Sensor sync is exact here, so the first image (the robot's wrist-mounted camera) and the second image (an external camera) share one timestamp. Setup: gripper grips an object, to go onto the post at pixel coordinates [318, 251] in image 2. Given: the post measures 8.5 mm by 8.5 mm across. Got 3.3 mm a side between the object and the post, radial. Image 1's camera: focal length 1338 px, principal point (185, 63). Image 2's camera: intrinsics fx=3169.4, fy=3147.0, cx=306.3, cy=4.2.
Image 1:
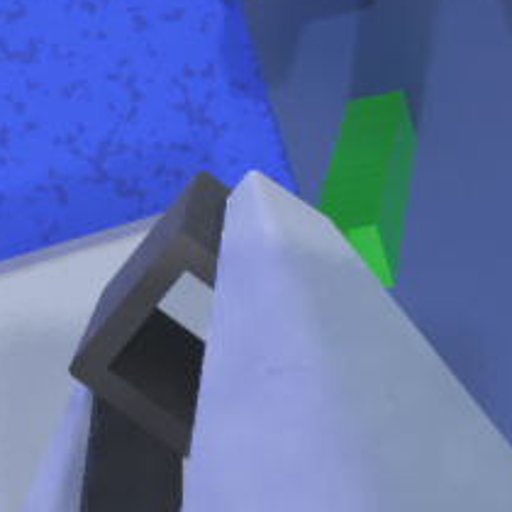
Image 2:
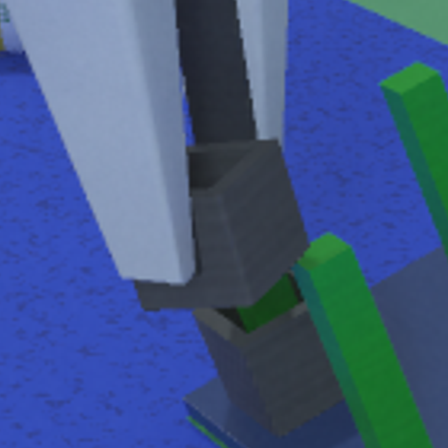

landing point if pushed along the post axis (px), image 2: (233, 295)

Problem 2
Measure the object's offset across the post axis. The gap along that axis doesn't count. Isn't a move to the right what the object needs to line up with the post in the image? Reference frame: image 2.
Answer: Yes
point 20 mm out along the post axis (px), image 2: (277, 149)

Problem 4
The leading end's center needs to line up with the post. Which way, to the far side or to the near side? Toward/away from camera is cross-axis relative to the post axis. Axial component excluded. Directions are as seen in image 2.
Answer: far side
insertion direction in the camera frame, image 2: [0.34, 0.86, 0.38]
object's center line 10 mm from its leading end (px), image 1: (211, 320)
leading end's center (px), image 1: (220, 283)
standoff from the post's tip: 3.2 mm
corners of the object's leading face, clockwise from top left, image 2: (139, 312), (202, 252), (313, 246), (253, 307)
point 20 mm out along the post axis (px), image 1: (331, 350)
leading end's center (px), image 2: (227, 279)

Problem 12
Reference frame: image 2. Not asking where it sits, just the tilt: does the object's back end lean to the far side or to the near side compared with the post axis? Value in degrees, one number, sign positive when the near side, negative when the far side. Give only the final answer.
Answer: -5

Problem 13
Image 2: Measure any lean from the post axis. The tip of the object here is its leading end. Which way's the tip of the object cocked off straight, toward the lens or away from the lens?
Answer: Toward

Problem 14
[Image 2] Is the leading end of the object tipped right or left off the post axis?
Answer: left

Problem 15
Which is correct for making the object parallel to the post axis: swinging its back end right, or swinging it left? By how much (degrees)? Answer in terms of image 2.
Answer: 5° left
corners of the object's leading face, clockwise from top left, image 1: (201, 166), (345, 272), (238, 395), (98, 294)
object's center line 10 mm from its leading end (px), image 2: (210, 224)
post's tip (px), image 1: (351, 261)
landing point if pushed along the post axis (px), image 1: (225, 270)

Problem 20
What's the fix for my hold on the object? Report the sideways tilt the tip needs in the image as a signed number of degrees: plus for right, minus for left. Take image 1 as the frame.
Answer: 4°

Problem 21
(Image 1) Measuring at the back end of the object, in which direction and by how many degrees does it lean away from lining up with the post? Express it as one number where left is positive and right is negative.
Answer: -4°
